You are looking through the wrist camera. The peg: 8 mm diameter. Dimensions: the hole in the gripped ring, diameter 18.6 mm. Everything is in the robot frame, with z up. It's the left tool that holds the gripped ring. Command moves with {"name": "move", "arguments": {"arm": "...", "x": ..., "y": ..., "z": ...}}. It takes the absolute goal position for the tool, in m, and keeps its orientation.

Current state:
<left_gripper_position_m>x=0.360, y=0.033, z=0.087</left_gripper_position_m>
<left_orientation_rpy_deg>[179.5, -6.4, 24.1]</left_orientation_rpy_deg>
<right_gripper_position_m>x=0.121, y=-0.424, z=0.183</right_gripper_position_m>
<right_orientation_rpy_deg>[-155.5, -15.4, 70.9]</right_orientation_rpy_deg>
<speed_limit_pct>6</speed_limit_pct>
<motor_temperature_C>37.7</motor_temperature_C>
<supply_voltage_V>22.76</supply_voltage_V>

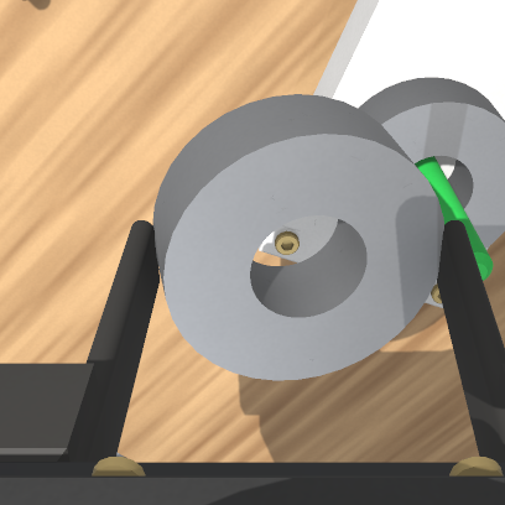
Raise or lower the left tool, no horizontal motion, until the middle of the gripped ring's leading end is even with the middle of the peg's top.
{"name": "move", "arguments": {"arm": "left", "x": 0.360, "y": 0.033, "z": 0.074}}
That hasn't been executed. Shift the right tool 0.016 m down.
{"name": "move", "arguments": {"arm": "right", "x": 0.121, "y": -0.424, "z": 0.167}}
